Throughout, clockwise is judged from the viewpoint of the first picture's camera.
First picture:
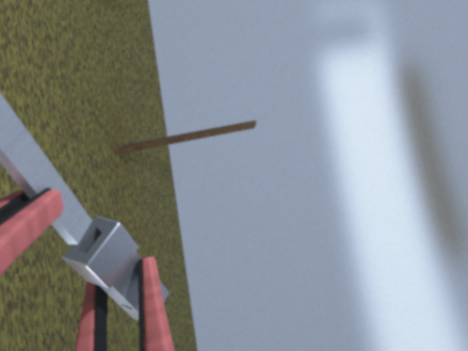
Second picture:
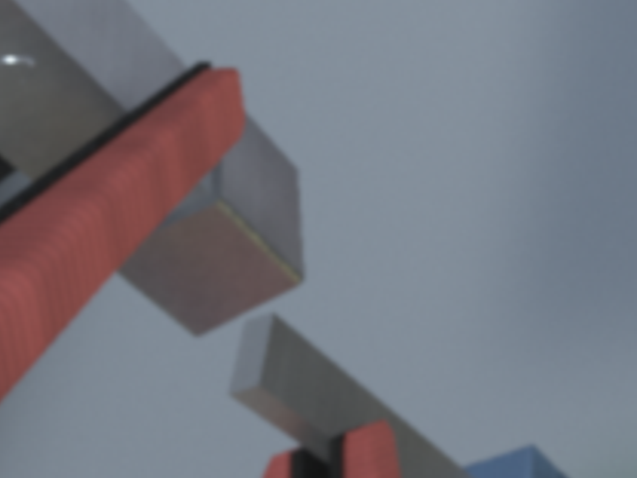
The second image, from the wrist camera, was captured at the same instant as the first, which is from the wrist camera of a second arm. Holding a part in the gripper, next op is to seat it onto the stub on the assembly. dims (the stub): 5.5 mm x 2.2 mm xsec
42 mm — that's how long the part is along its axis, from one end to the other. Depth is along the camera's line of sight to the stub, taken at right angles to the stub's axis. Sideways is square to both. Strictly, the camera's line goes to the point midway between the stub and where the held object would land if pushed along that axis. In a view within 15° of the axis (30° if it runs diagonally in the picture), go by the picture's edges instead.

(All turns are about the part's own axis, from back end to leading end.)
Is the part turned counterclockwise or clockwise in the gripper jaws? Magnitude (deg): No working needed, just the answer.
31° clockwise
